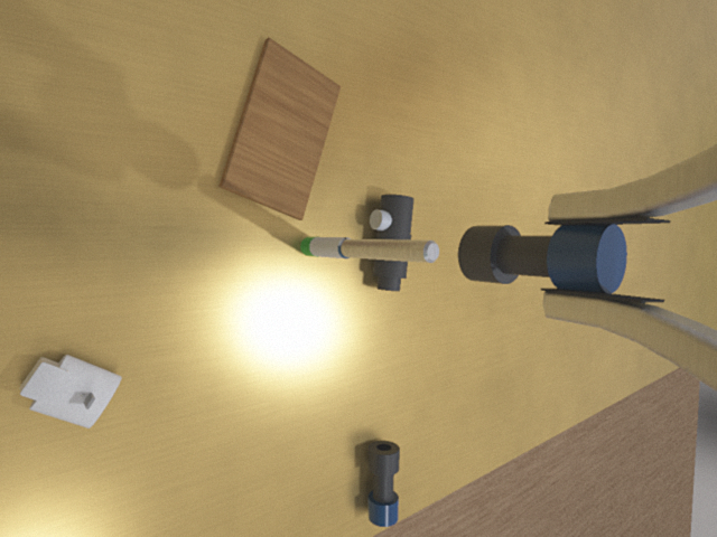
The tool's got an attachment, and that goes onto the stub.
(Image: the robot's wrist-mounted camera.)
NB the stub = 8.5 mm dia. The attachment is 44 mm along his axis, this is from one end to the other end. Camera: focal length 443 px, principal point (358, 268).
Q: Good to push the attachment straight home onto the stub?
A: Yes. It's lined up and straight, so slide it straight on.

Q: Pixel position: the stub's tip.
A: (433, 251)

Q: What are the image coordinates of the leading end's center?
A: (475, 253)

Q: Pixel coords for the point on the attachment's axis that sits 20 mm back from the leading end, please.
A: (529, 255)

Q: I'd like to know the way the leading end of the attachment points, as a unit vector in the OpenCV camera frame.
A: [-0.62, -0.06, 0.79]

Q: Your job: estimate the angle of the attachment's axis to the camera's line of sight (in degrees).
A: 52.8

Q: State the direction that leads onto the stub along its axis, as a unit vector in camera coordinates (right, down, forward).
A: [-0.62, -0.06, 0.79]

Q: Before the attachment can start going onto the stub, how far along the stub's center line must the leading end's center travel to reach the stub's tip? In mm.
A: 18.9 mm

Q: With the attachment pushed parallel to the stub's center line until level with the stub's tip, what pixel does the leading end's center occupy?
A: (433, 251)
